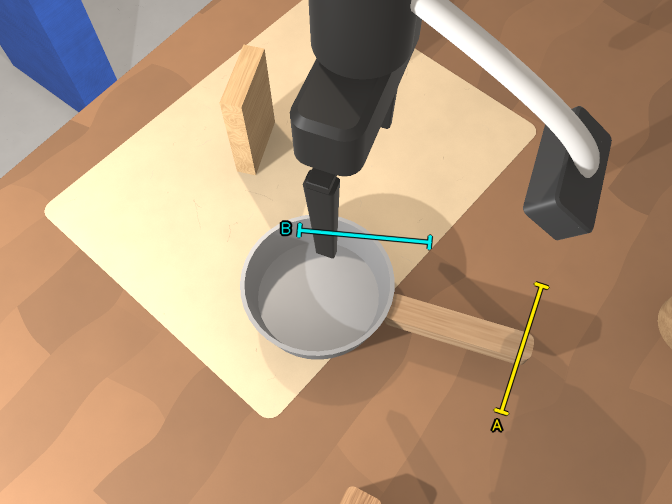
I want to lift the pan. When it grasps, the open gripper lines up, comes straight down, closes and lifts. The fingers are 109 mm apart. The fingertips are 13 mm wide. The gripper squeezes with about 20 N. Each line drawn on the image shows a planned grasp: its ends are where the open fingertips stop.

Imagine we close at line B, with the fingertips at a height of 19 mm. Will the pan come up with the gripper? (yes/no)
no
